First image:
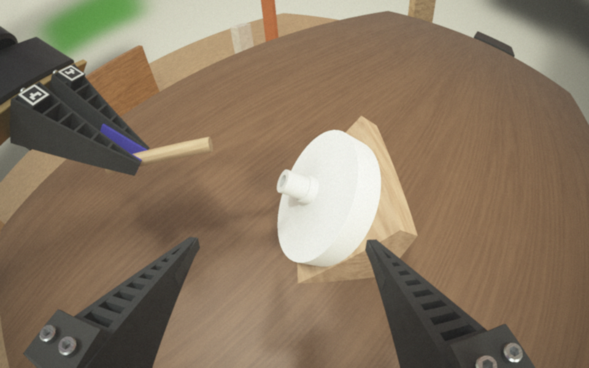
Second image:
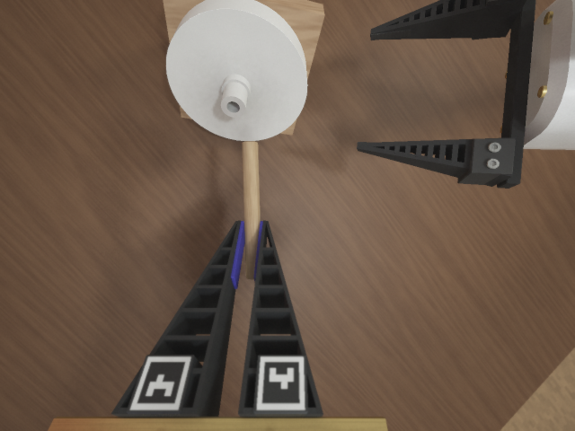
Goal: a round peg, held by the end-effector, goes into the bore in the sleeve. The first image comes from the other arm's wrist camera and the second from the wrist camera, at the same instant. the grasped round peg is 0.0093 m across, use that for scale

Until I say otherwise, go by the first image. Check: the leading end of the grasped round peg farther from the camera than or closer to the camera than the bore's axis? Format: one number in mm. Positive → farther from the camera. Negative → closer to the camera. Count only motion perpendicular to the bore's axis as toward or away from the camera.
-28.7

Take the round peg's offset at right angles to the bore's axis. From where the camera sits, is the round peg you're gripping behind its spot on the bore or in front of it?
In front

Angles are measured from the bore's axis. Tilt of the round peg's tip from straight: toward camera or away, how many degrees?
Toward, 20°
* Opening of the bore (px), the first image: x=282, y=180
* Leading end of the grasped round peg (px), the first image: x=210, y=144
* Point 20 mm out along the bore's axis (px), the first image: x=259, y=172
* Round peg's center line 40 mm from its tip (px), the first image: x=152, y=156
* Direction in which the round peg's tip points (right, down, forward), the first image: [0.99, -0.15, 0.07]
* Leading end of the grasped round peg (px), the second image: x=250, y=143
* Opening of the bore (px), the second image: x=233, y=107
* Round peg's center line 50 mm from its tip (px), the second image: x=252, y=228
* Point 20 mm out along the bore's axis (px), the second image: x=230, y=124
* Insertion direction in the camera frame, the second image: [-0.01, -0.83, 0.55]
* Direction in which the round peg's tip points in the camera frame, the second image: [-0.03, -1.00, -0.02]
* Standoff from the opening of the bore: 62.9 mm
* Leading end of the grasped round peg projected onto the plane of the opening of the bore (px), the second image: x=257, y=81
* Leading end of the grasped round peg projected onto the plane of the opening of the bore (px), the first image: x=300, y=178
